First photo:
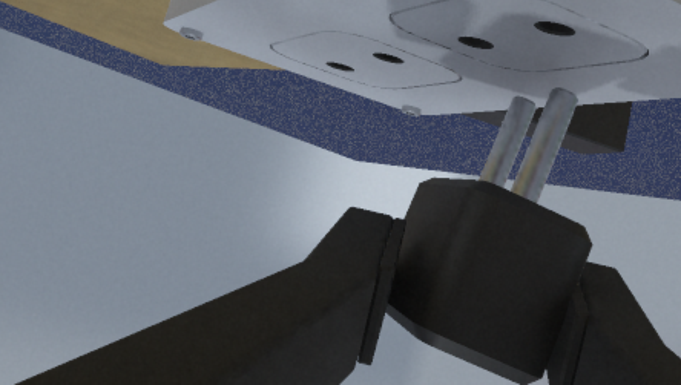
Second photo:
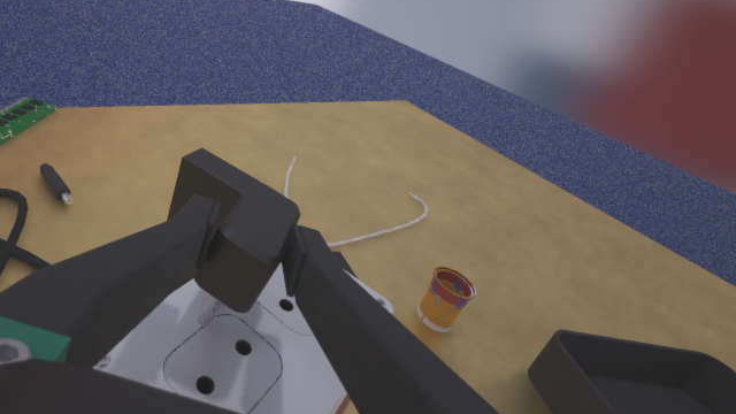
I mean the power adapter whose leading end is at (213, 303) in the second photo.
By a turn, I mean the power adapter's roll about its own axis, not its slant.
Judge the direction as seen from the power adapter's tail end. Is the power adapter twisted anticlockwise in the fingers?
No

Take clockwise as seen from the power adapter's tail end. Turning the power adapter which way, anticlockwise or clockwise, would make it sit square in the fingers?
Anticlockwise

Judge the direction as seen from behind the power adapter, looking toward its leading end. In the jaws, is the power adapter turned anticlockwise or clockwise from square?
Clockwise
